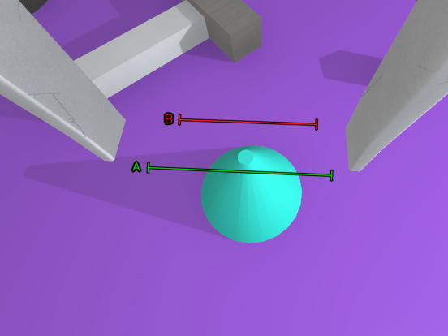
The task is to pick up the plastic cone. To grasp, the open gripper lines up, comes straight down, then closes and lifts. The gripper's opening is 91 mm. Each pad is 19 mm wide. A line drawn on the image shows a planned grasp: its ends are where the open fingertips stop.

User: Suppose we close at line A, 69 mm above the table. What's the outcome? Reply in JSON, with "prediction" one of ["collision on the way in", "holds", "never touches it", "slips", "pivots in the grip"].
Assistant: {"prediction": "never touches it"}
